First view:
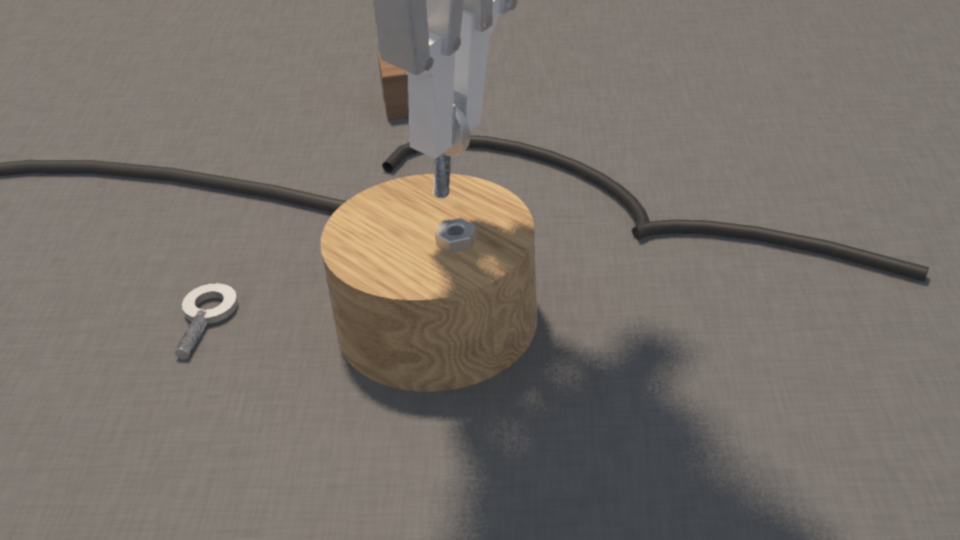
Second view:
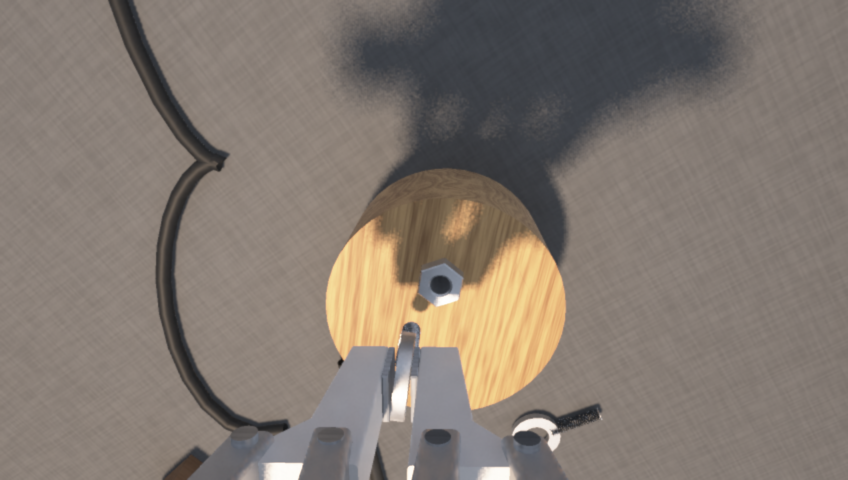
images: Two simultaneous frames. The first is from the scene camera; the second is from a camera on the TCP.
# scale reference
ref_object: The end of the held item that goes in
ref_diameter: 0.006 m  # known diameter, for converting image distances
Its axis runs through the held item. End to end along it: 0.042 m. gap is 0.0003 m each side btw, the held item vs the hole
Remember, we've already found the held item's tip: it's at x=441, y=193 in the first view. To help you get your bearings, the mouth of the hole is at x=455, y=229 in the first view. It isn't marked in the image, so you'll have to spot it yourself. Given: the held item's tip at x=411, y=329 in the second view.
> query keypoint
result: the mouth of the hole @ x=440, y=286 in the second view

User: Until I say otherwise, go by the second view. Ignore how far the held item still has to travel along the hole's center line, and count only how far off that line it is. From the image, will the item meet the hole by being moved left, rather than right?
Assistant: No
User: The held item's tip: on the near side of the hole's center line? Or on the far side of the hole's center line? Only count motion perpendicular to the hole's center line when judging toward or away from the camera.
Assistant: far side
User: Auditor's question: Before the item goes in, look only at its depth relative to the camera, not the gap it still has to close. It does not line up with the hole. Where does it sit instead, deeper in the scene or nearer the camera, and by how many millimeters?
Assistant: Deeper in the scene, 13.2 mm
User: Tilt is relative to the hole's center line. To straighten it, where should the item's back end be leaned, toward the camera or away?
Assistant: It should be leaned away from the camera.
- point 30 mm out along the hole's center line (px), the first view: x=449, y=160
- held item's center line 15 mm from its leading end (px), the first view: x=442, y=162
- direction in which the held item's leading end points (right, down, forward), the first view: [-0.06, 0.73, 0.68]
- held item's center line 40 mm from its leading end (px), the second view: x=400, y=393
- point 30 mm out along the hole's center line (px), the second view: x=437, y=335
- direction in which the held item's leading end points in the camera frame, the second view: [0.04, -0.20, 0.98]
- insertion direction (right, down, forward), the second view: [0.05, -0.34, 0.94]
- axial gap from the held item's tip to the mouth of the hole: 6.3 mm
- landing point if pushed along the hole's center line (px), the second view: x=412, y=320
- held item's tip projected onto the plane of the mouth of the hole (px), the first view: x=442, y=207
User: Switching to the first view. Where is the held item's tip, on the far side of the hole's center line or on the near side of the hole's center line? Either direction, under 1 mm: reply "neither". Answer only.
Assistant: far side
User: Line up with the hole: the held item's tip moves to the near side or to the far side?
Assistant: near side
